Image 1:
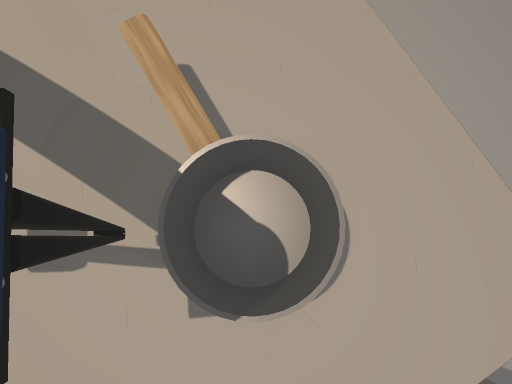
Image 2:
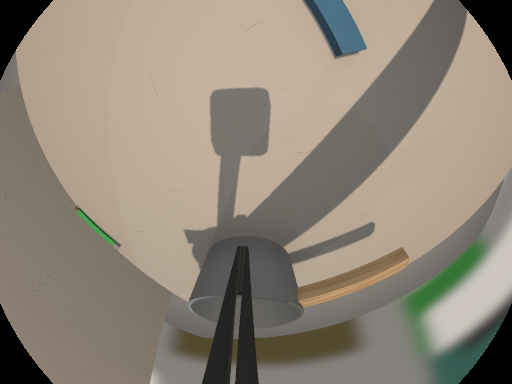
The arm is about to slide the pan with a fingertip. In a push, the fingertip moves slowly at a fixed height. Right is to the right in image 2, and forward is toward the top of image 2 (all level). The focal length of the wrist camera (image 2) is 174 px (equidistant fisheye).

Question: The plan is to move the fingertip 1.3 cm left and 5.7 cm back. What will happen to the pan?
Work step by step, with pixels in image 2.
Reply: The push goes from (243, 248) to (232, 284).
In image 2, it goes mostly down.
The center of mass is at (252, 282). Projected to the push's height, it's at (252, 297).
The push's line passes left of the center of mass.
Pushing down, left of the center of mass, turns it counterclockwise.
Answer: It slides, and turns counterclockwise by about 10° (seen from above).

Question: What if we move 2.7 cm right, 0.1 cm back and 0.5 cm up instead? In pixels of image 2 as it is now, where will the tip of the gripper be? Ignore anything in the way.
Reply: (282, 255)

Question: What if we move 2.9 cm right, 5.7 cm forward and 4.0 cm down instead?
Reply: (286, 148)
